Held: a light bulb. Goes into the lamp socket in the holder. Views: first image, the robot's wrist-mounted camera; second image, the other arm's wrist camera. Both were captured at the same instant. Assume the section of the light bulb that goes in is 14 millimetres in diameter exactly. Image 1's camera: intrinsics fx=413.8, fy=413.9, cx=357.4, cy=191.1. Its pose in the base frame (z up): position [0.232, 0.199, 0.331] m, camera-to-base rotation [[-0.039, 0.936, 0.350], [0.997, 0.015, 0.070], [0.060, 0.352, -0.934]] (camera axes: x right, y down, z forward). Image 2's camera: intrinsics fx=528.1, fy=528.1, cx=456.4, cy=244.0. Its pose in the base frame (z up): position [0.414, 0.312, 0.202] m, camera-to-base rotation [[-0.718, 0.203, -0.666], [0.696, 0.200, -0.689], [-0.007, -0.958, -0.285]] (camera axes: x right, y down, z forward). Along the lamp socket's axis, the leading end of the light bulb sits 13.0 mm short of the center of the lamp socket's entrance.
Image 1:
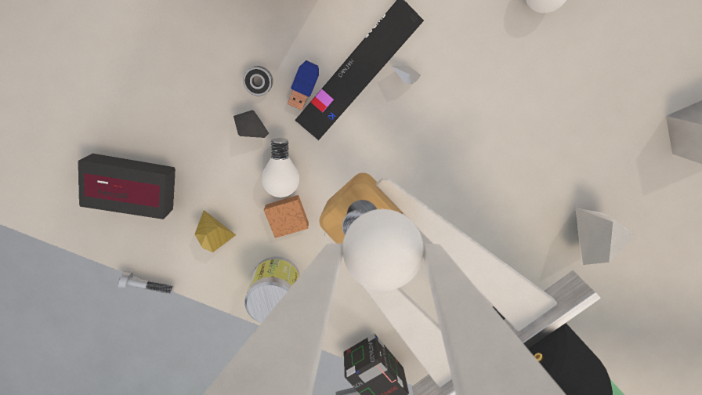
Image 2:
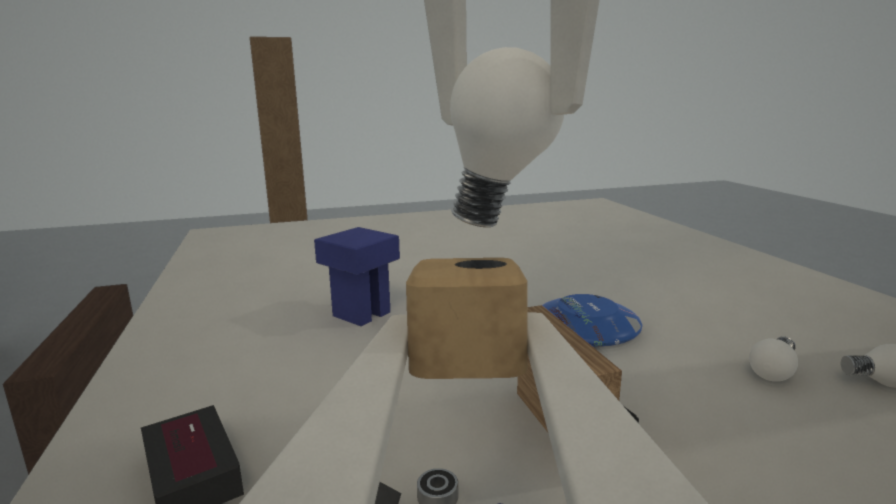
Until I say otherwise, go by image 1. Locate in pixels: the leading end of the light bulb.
(356, 224)

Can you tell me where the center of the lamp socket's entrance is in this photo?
(362, 215)

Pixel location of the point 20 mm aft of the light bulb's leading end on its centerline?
(372, 239)

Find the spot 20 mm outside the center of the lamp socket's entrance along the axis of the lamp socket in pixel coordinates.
(360, 229)

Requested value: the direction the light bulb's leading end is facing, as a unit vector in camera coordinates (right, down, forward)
[-0.31, -0.22, 0.92]

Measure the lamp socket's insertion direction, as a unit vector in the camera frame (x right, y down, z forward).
[0.06, -0.25, 0.97]

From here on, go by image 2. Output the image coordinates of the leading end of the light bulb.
(473, 218)

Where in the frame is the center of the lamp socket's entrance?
(480, 264)

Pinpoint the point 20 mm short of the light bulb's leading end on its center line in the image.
(494, 150)

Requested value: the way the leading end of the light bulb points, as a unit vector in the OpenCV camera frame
[-0.26, 0.90, 0.36]

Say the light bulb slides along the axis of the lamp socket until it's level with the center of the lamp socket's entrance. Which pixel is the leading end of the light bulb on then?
(474, 263)

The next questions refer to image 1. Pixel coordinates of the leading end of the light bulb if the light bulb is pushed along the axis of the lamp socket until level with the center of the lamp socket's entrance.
(357, 215)

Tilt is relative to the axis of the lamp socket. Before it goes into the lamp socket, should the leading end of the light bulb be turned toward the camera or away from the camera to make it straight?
toward

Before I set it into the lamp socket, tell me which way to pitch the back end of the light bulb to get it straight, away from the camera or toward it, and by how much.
Away from the camera by 5°

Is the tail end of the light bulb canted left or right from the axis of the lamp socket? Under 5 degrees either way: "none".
right

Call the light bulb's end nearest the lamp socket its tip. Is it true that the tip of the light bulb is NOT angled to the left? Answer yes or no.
no

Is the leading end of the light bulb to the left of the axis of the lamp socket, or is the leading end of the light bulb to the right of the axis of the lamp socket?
left

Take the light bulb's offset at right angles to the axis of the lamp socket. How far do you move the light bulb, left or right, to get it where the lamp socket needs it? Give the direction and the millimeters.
2.1 mm right

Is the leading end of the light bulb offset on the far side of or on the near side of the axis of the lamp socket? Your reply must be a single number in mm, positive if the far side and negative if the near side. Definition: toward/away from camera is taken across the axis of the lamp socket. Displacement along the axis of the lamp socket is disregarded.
+0.6
